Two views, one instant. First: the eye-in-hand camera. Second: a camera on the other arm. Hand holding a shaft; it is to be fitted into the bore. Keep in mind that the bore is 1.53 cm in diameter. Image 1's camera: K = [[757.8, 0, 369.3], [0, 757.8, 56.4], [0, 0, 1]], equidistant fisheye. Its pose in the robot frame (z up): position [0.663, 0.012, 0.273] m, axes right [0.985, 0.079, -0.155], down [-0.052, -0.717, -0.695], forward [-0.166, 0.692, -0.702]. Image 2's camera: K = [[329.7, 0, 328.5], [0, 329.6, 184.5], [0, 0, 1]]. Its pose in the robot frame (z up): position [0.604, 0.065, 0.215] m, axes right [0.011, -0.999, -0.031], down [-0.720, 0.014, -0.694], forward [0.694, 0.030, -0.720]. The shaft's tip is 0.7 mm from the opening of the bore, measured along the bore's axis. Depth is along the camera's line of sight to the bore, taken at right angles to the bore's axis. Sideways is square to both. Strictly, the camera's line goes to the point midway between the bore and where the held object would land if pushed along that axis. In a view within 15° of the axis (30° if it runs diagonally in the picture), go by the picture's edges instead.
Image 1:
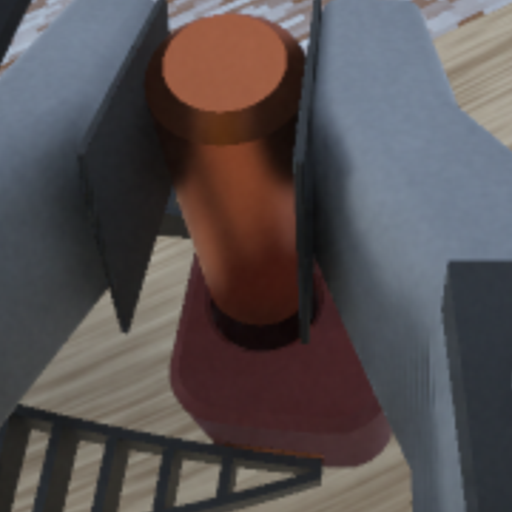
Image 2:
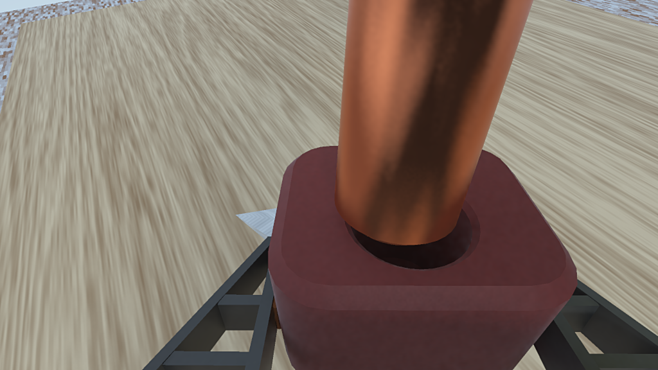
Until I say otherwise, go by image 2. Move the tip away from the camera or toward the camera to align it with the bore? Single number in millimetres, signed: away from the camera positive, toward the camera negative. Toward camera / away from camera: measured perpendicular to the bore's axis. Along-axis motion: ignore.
1
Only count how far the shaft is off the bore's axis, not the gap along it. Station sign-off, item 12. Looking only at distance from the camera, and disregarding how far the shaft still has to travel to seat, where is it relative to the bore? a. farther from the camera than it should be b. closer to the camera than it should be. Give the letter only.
b
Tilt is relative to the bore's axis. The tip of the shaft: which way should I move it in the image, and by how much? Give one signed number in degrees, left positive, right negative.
-2°
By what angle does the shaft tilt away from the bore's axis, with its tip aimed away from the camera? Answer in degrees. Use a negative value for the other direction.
-6
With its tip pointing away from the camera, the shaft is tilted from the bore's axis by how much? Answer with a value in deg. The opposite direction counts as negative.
-6
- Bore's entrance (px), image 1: [263, 298]
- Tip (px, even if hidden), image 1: [261, 280]
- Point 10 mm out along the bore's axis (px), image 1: [251, 265]
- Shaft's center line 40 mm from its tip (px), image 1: [233, 117]
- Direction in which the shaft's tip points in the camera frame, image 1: [-0.05, 0.63, 0.77]
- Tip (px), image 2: [392, 215]
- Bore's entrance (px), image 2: [410, 215]
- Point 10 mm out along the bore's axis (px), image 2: [423, 149]
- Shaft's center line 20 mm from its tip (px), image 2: [426, 42]
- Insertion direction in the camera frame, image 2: [0.02, 0.77, 0.63]
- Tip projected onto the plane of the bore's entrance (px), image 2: [391, 219]
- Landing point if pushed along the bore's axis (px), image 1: [262, 282]
